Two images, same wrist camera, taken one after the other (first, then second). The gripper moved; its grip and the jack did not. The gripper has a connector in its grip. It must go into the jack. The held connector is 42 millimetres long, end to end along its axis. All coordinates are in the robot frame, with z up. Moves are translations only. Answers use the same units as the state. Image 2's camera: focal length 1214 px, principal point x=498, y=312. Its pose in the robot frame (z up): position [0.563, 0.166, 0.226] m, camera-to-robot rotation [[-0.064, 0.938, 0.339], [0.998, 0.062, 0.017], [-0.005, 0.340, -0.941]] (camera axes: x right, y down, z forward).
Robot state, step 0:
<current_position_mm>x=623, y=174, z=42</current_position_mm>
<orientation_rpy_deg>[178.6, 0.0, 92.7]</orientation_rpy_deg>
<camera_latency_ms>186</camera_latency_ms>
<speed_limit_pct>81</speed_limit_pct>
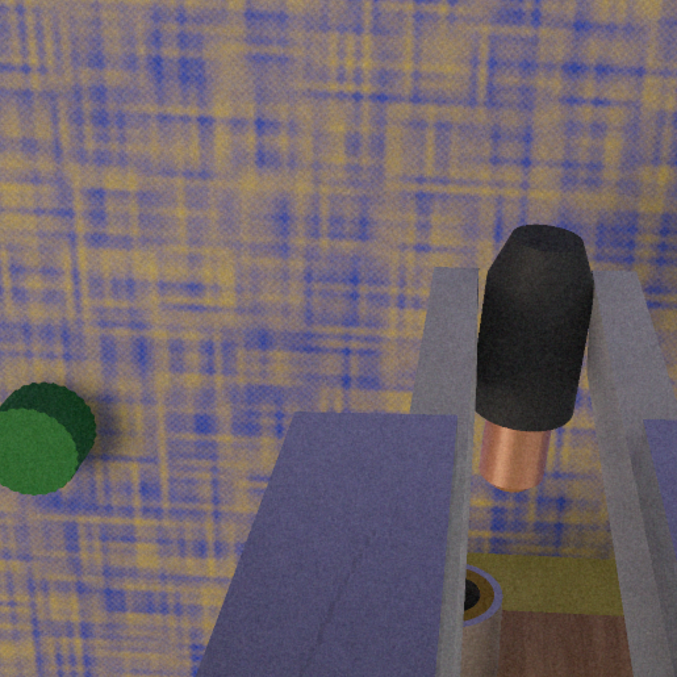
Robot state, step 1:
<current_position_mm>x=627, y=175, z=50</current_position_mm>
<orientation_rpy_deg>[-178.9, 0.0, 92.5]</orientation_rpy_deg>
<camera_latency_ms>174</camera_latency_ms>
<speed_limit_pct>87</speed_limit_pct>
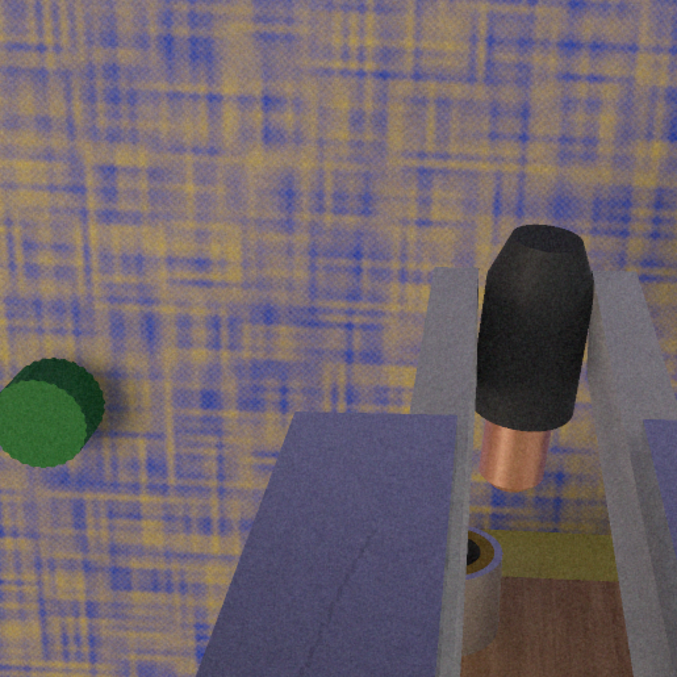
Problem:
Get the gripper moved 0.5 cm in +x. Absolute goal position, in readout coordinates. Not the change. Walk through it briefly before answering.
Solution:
Now at x=627, y=175, z=50
Move by x=5, y=0, z=0
x: 627 + 5 = 632
y: 175 + 0 = 175
z: 50 + 0 = 50
=> x=632, y=175, z=50
